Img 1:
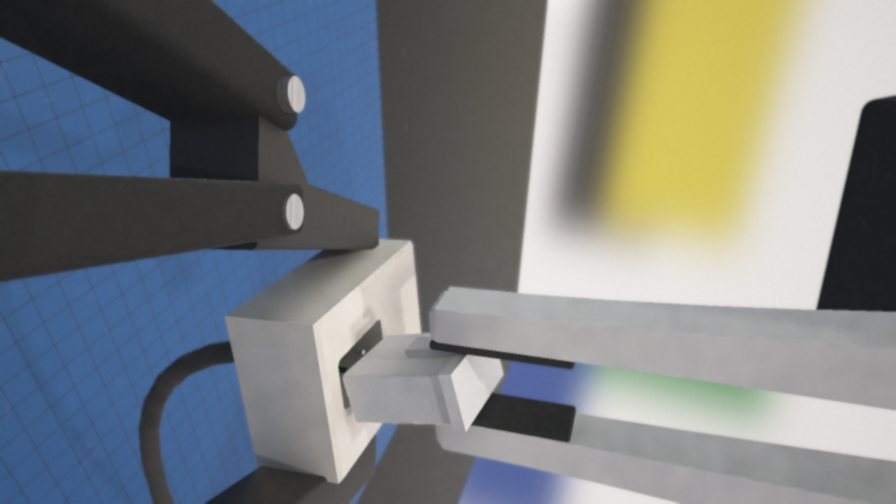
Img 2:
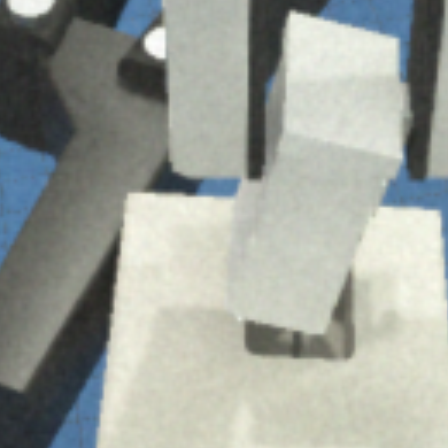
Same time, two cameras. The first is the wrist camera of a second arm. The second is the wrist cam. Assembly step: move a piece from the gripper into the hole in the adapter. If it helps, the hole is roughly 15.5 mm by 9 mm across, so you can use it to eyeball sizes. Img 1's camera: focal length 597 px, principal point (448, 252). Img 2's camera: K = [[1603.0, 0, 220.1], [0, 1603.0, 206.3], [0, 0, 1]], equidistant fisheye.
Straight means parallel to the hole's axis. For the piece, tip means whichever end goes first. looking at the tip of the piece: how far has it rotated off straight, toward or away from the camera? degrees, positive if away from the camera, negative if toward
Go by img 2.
-5°
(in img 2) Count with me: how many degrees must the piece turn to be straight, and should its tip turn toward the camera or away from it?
5 degrees, away from the camera.
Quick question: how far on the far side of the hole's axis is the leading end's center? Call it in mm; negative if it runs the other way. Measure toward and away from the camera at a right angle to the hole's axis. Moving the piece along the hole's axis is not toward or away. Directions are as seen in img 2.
1
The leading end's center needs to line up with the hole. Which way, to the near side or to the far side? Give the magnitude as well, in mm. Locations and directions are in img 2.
1 mm to the near side
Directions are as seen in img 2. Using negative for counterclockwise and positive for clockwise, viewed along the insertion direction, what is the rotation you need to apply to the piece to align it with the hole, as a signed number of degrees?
-2°
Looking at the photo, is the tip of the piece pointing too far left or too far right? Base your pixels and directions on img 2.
It's pointing too far left.
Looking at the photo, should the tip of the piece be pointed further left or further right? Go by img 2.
It should be pointed further right.
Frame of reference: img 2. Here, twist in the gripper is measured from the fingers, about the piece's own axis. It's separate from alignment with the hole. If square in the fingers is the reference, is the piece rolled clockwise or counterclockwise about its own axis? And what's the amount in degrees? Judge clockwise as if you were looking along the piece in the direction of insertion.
4° clockwise
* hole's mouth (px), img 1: (363, 362)
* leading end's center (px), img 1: (372, 376)
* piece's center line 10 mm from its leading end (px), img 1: (424, 375)
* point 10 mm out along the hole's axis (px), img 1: (419, 369)
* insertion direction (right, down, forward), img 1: [-0.94, -0.05, 0.33]
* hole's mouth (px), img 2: (300, 289)
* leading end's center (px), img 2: (276, 267)
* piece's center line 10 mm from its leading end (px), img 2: (309, 176)
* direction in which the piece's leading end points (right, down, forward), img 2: [-0.24, 0.75, 0.61]
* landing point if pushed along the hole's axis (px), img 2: (275, 281)
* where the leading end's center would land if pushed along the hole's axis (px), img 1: (363, 375)
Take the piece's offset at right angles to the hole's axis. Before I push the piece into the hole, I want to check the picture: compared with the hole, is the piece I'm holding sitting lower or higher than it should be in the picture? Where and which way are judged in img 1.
lower
